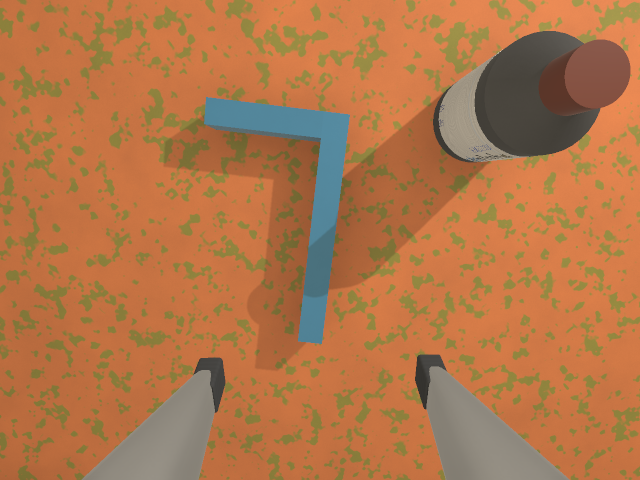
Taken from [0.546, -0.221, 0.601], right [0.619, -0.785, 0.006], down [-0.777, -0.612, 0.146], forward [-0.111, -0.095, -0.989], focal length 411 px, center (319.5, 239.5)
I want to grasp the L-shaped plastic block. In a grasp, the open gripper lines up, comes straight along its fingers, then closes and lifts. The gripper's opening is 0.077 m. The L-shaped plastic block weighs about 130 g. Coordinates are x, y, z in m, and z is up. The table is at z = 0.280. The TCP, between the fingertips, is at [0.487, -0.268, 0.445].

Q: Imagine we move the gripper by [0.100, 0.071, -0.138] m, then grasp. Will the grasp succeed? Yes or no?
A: No
